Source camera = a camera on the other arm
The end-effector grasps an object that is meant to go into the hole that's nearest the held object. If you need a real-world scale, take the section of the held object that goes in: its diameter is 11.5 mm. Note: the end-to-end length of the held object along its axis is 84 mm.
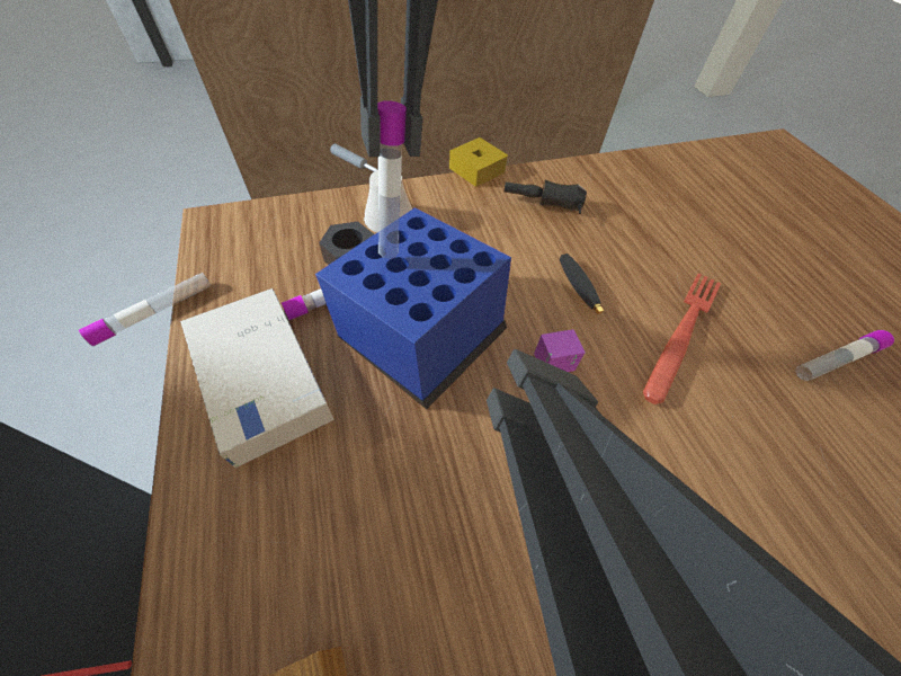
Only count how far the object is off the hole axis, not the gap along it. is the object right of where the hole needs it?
no
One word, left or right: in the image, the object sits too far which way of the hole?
left
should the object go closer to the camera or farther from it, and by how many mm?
closer to the camera, 3.6 mm
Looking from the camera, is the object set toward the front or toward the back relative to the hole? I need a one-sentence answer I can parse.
It is set toward the back.
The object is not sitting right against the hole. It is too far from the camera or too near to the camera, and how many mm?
Too far from the camera, by 3.6 mm.
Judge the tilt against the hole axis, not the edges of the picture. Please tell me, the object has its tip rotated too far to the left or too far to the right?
Too far to the left.
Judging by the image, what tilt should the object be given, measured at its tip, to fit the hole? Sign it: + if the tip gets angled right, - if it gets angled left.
9°
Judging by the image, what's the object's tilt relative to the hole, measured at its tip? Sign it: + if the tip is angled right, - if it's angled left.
-9°
